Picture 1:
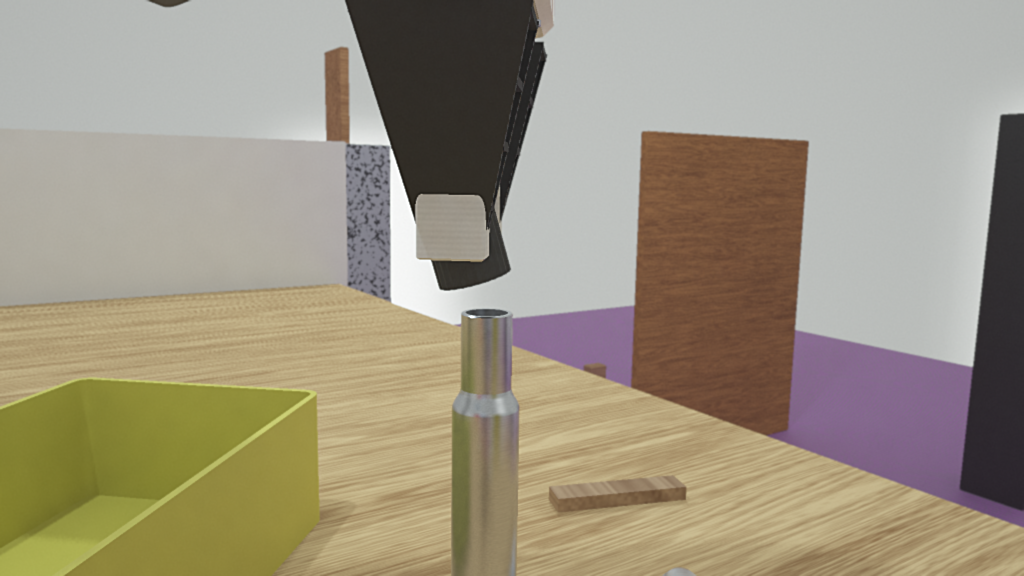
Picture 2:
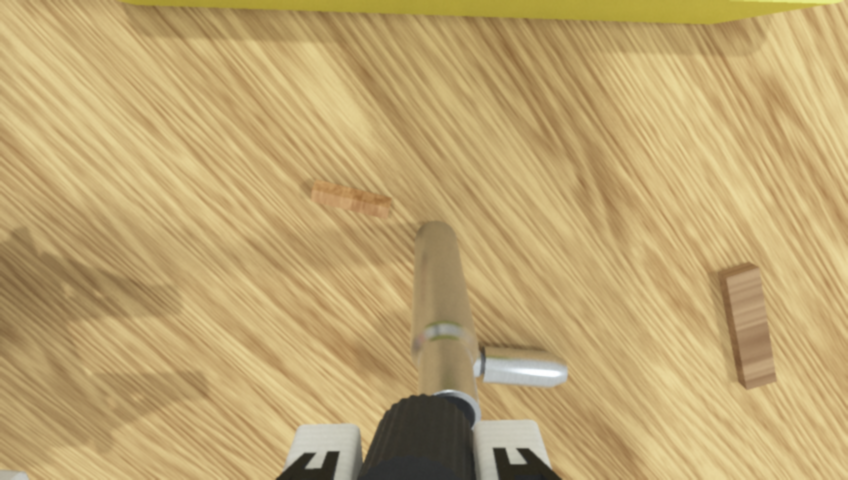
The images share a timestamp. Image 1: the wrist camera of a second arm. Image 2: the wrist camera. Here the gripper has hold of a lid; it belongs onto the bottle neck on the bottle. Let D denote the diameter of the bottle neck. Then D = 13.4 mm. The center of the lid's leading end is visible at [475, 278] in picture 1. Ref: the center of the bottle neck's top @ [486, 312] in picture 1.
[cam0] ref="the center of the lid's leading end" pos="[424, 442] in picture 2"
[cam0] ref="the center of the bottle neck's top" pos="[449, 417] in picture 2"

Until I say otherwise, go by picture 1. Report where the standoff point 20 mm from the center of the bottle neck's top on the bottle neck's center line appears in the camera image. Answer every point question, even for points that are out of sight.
[487, 235]

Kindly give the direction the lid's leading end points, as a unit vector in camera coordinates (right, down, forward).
[0.26, 0.95, 0.20]

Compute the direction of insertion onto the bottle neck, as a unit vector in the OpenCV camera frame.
[-0.02, 0.99, 0.15]

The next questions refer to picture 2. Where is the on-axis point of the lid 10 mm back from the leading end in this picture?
[419, 471]

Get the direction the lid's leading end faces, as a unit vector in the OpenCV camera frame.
[0.08, -0.07, 0.99]

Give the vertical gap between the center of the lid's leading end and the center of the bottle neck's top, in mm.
9.4 mm

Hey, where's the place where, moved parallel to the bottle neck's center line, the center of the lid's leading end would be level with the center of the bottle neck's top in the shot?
[424, 408]

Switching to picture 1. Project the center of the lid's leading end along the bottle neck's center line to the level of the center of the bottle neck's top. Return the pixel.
[474, 315]

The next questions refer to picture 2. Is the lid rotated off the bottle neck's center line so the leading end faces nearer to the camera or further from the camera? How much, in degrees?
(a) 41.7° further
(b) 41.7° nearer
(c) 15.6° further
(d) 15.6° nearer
c

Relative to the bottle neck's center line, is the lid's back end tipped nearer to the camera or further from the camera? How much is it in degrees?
Nearer, 15.6°

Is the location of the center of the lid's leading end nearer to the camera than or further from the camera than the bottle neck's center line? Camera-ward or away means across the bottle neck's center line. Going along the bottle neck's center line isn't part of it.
Nearer

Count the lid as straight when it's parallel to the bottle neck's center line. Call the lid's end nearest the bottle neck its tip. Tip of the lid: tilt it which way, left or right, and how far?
4.3° to the left

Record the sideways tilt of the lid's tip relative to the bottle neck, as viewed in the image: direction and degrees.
Right, 4.3°
